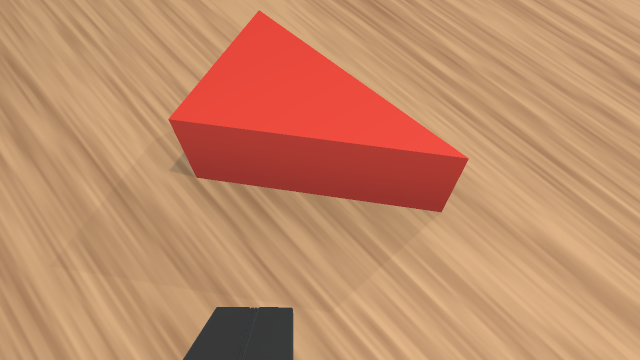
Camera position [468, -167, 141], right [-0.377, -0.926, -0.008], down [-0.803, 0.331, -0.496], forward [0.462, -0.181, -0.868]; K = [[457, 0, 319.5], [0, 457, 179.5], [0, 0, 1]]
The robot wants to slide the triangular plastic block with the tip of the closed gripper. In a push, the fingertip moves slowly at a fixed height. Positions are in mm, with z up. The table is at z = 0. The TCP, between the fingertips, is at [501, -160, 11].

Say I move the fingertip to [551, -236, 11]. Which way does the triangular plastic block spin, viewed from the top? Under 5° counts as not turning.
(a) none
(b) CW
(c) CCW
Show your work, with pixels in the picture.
The push goes from [254, 324] to [414, 109].
In the picture, it goes mostly up.
The center of mass is at [296, 123]. Projected to the push's height, it's at [297, 135].
The push's line passes right of the center of mass.
Pushing up, right of the center of mass, turns it counterclockwise.
Answer: c

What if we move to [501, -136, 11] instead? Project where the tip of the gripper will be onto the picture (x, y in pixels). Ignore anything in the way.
[170, 358]

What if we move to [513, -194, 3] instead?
[347, 251]

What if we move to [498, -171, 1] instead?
[298, 325]

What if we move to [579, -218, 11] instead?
[336, 69]

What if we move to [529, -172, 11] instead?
[265, 225]
